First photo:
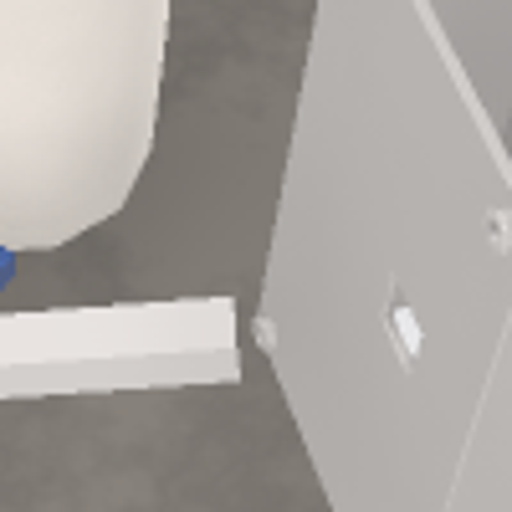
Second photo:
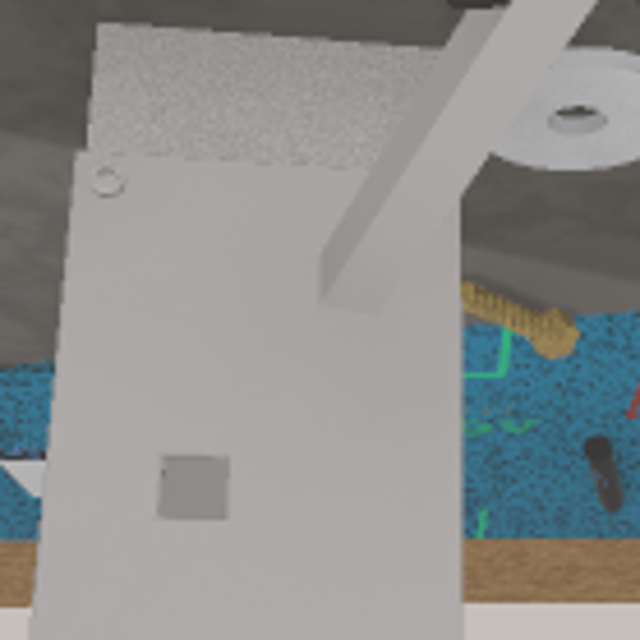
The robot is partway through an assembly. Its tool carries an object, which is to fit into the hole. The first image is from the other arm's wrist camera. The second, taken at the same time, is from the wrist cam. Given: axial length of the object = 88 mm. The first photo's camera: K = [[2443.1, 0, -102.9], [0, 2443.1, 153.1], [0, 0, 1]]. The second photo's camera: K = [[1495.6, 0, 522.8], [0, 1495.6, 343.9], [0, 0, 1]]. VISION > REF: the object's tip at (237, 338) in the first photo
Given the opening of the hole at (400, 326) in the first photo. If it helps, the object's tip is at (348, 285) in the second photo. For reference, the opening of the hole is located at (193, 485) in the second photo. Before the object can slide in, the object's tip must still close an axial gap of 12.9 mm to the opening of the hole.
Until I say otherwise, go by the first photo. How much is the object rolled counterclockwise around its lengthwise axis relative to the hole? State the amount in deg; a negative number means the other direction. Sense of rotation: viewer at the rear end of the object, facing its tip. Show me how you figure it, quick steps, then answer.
Across its tip, its midline runs from (235, 313) to (238, 364)
Matched to the hole, that would run from (235, 313) to (238, 364)
So it's rolled about 0°
Final answer: 0

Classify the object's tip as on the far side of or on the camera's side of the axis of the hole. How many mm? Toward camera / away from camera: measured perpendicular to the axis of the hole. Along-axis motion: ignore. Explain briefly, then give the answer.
The first photo: tip at (237, 338), hole at (400, 326)
The second photo: tip at (348, 285), hole at (193, 485)
Let g be the gap along the axis, d the offset away from the first photo's camera, and s the offset downward in the first photo
s ≈ -3.0 mm
In the first photo it looks 24.3 mm out along the axis: 0.94 g + 0.33 d = 24.3
In the second photo it looks 27.1 mm across the axis (right is positive): 0.67 d - 0.74 s = 27.1
Solving: g = 12.8 mm, d = 37.1 mm
Final answer: Far side, 37.1 mm

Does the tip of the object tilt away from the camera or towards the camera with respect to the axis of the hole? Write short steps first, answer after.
If it were straight, the object would be seen about 74° from end-on
It's seen about 91° from end-on
Its rear end leans 91 - 74 = 17° away from the camera, so its tip points towards the camera
Final answer: Towards

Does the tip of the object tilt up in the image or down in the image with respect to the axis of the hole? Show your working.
Tip at (237, 338)
30 mm back along its center line: (41, 353)
If it were straight, that would be at (47, 377)
The difference has a component of 25.2 px up in the image
At about 6.59 px/mm, that's 25.2 / 6.59 = 3.8 mm
Its rear end leans asin(3.8 / 30) = 7° that way, so its tip points down in the image
Final answer: Down

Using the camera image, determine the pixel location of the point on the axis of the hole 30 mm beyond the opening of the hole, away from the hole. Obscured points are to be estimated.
(193, 368)

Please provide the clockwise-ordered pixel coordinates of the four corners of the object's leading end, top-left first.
(233, 296), (237, 330), (240, 380), (236, 347)

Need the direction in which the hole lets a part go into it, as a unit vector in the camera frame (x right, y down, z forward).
[0.97, -0.18, 0.15]

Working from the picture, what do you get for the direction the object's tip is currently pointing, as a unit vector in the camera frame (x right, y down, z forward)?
[0.98, -0.09, -0.16]

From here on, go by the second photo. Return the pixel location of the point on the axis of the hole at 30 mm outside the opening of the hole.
(186, 429)

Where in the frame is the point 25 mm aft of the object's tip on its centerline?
(406, 196)

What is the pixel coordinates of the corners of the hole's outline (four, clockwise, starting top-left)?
(163, 454), (226, 456), (223, 517), (158, 515)

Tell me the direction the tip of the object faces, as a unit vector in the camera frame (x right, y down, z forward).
[-0.42, 0.48, 0.77]

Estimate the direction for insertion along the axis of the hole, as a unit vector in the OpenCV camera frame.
[-0.17, 0.34, 0.92]

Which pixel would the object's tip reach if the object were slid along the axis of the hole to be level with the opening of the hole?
(343, 314)

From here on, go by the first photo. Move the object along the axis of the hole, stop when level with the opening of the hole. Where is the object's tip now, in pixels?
(316, 322)
